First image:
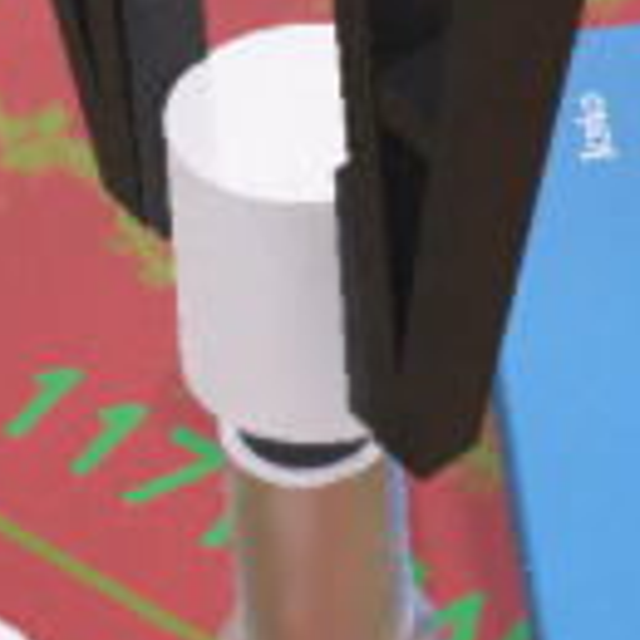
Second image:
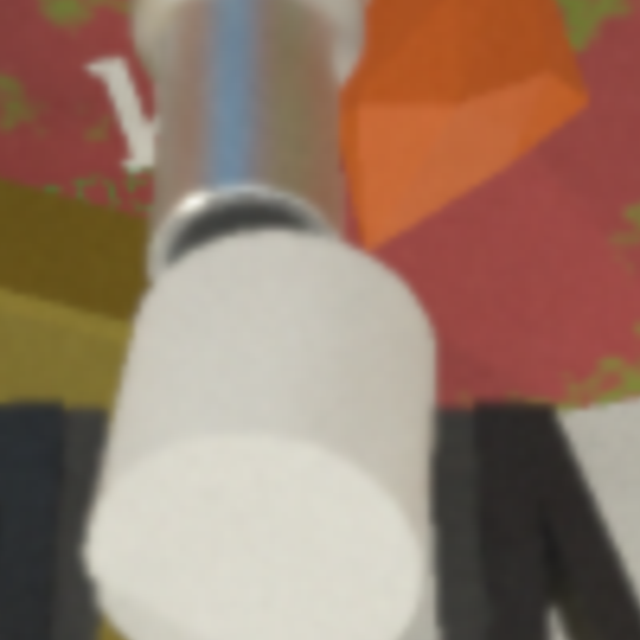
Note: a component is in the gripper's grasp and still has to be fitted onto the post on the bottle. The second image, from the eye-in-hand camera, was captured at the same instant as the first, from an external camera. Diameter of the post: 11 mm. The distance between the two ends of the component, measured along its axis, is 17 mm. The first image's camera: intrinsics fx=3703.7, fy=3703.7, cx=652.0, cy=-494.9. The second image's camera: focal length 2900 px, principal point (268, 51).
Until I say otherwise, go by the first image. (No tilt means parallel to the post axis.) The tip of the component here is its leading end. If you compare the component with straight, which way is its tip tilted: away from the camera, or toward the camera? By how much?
Toward the camera, 7.5 degrees

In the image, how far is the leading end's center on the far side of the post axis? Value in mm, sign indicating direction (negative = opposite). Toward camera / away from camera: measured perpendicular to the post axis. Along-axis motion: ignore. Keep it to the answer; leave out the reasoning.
-2

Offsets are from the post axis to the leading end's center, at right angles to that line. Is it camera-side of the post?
Yes.

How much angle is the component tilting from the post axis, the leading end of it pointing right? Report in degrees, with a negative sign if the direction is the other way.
-1.4
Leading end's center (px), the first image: (322, 350)
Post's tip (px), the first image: (309, 411)
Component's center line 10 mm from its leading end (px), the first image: (316, 214)
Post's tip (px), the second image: (246, 265)
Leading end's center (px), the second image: (284, 353)
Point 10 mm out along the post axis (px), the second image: (245, 386)
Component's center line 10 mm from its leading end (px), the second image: (267, 470)
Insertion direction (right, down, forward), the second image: [0.00, -0.59, 0.81]
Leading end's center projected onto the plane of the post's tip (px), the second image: (284, 267)
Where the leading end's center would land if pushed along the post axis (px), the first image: (329, 432)

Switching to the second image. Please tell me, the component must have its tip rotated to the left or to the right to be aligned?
To the left.

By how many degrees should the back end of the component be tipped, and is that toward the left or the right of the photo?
5.3°, toward the right.
